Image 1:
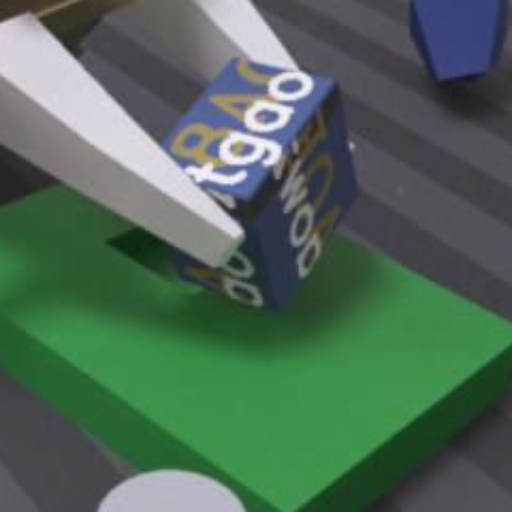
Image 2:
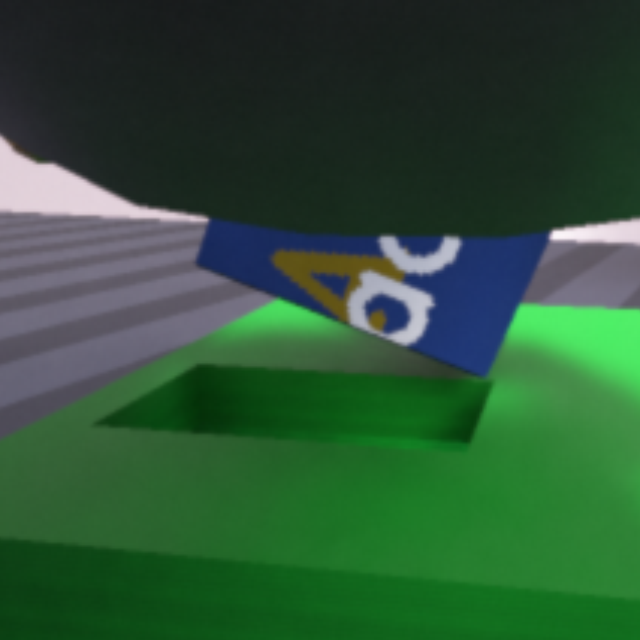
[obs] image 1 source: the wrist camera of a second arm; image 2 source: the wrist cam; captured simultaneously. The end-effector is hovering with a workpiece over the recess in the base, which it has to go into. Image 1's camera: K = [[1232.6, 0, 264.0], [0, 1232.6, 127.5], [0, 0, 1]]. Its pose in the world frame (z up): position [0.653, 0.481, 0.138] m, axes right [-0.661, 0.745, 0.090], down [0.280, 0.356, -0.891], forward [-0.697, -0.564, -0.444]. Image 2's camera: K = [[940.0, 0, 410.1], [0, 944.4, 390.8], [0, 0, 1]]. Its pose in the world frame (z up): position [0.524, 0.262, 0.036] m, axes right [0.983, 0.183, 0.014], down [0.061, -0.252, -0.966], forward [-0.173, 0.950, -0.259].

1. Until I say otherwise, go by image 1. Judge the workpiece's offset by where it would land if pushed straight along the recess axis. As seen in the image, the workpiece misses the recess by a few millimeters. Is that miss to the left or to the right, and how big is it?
To the right, 12.0 mm
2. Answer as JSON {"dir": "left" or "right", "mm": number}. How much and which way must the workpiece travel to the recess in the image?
{"dir": "left", "mm": 12.0}
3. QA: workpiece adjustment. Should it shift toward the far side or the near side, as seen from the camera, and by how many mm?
Far side, 9.9 mm
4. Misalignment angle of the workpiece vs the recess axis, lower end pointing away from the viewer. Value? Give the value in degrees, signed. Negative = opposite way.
16
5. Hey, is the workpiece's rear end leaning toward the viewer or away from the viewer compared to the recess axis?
toward
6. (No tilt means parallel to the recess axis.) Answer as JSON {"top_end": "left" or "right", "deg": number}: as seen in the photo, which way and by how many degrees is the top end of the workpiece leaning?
{"top_end": "left", "deg": 15}
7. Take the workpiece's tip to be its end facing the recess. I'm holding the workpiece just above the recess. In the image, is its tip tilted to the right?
Yes
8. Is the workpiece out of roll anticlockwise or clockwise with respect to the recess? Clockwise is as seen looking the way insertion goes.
anticlockwise
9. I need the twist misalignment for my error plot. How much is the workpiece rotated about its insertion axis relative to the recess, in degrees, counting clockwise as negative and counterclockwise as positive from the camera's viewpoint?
11°
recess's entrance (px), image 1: [207, 237]
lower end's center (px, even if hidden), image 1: [270, 237]
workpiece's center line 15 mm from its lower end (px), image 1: [255, 180]
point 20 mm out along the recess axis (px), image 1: [214, 146]
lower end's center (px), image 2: [350, 296]
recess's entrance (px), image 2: [311, 401]
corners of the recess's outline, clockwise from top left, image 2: [90, 425], [198, 363], [495, 381], [466, 453]
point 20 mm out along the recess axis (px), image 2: [308, 184]
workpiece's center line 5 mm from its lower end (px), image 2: [366, 254]
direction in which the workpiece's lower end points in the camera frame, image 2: [-0.38, 0.87, 0.33]
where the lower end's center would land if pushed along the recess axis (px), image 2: [350, 364]
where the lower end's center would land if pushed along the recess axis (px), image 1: [267, 271]
